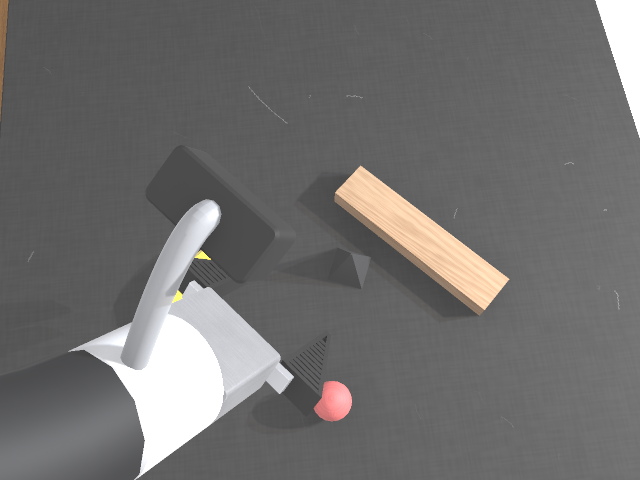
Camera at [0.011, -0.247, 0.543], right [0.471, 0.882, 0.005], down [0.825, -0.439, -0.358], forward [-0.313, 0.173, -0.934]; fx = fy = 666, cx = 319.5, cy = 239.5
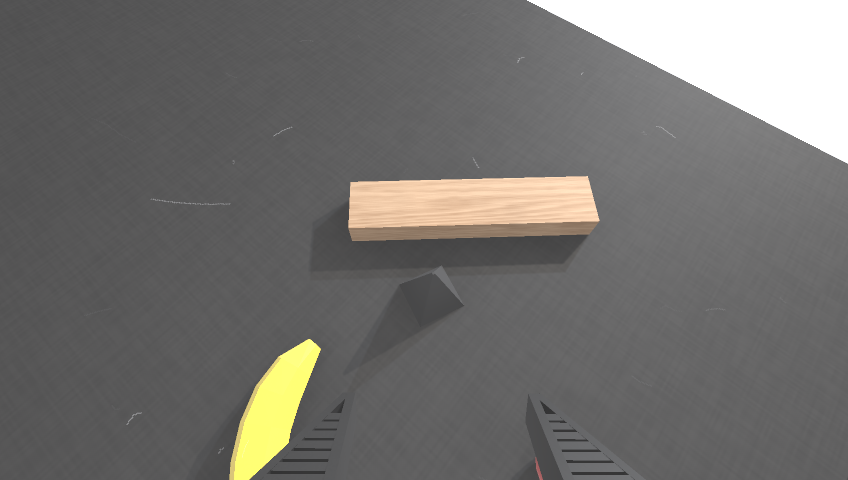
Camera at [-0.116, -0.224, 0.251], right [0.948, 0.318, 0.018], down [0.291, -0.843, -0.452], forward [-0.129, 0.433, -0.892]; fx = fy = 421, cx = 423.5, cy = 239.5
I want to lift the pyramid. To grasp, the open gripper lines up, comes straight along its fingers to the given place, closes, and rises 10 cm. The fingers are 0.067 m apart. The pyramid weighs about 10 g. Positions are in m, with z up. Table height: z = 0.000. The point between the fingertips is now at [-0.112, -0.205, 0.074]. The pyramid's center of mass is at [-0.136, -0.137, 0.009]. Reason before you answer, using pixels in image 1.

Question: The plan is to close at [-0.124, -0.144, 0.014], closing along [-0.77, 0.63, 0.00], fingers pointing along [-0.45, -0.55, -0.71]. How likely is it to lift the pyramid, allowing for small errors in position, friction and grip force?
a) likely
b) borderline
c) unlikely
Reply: Open fingertips: [341, 317] and [356, 241]
Their height above the table: 0.014 m
Way in: clear.
The fingers overlap it by 0.011 m from their tips.
Width at the pads: 0.023 m
Once gripped, the pads press on it about 25° from head-on.
Weight: about 10 g
Center of mass: [350, 264]
The pads can hold that.
Answer: a
